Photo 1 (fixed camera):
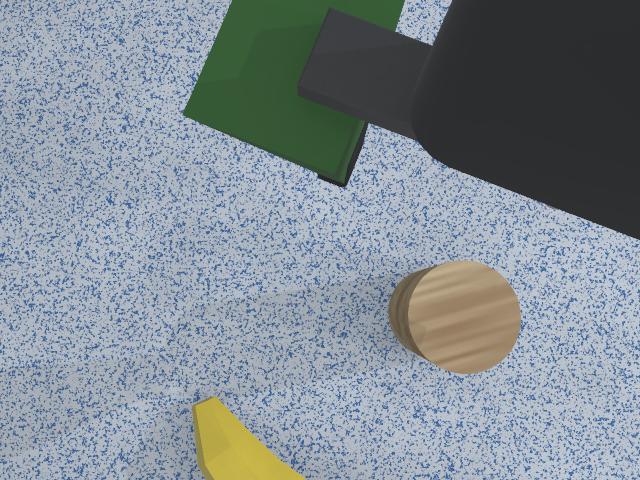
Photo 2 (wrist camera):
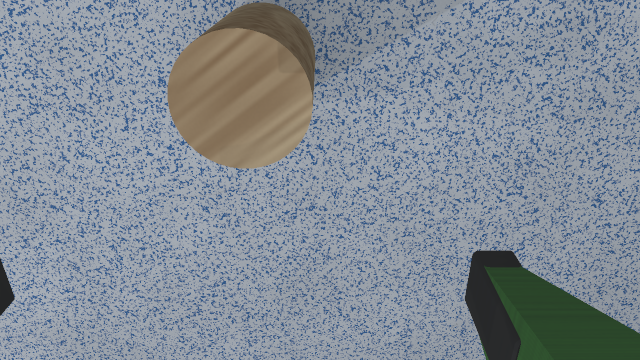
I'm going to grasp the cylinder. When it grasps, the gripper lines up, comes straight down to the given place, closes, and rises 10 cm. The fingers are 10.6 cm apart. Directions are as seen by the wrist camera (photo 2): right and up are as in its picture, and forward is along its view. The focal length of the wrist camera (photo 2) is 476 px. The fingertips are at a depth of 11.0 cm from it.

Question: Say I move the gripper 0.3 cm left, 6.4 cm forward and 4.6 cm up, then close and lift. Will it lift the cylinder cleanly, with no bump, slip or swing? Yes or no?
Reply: Yes
